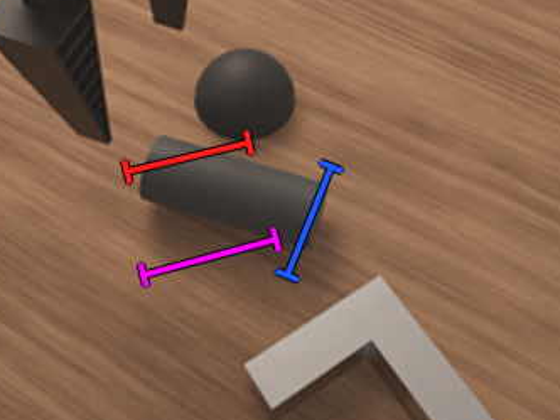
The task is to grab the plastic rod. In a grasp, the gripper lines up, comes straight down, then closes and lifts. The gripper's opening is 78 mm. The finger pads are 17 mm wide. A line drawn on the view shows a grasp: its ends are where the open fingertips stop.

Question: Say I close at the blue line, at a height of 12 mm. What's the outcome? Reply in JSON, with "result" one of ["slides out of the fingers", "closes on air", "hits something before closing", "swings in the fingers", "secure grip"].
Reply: {"result": "secure grip"}
